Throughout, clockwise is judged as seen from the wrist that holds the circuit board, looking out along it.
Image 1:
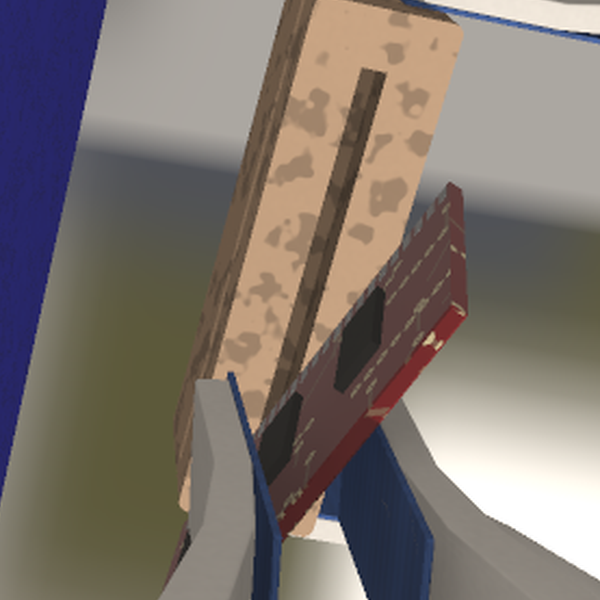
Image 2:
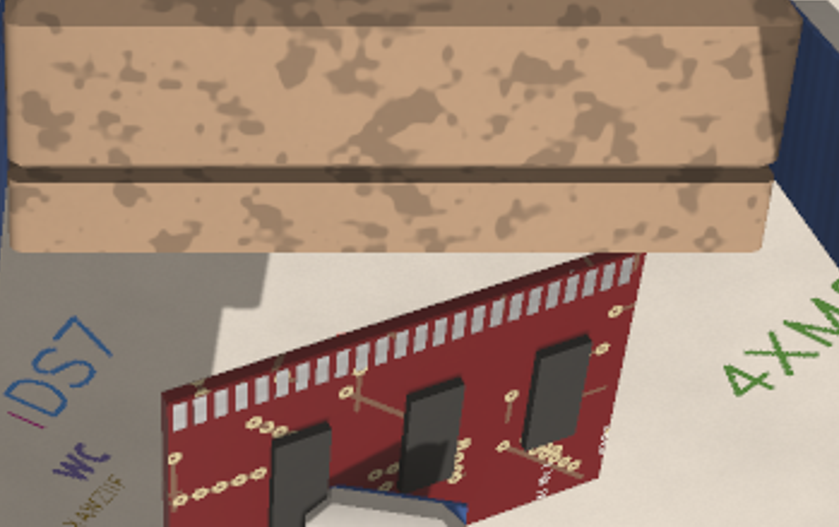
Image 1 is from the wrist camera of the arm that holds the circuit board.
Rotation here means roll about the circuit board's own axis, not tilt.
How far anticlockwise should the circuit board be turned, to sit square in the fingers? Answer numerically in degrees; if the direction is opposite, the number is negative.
31
